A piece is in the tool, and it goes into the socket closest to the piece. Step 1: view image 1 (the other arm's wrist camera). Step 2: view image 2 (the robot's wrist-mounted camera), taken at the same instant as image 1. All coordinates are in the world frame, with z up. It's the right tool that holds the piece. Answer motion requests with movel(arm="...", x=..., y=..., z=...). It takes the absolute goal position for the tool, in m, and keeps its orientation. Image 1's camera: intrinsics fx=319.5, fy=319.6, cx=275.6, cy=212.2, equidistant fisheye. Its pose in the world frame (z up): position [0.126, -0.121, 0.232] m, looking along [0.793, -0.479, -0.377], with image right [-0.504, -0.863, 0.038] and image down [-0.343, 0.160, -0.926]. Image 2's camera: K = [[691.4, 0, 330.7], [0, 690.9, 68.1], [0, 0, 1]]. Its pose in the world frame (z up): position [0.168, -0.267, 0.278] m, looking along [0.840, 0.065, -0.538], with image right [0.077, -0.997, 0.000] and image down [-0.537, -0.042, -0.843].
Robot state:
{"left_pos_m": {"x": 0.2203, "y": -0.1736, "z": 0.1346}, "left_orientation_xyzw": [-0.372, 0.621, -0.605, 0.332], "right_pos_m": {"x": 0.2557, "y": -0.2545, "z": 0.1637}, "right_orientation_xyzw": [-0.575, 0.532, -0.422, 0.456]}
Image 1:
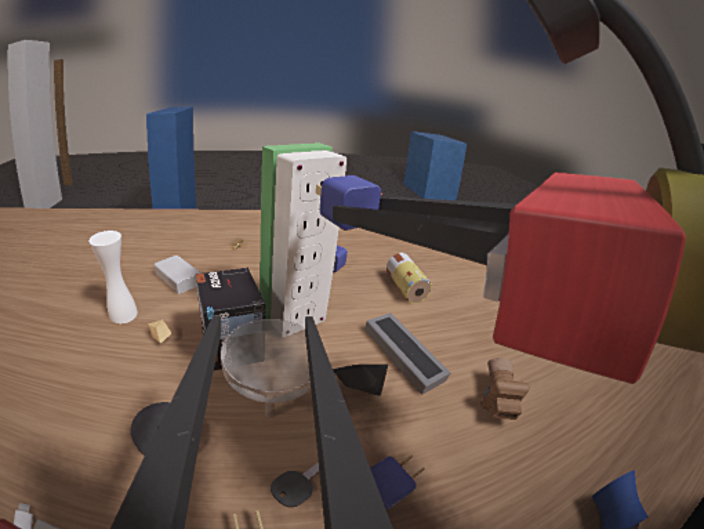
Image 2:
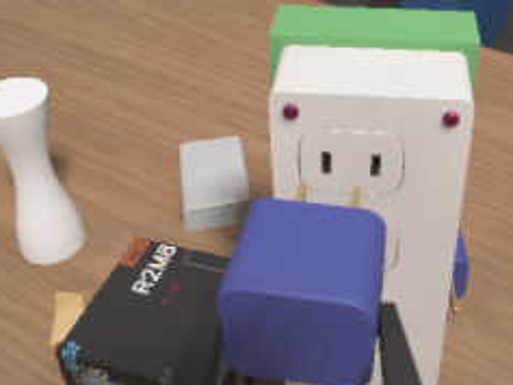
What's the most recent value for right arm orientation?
[-0.575, 0.532, -0.422, 0.456]
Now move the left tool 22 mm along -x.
movel(arm="left", x=0.1983, y=-0.1736, z=0.1346)
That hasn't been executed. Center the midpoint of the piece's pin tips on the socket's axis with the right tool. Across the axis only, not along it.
movel(arm="right", x=0.2557, y=-0.2586, z=0.1594)
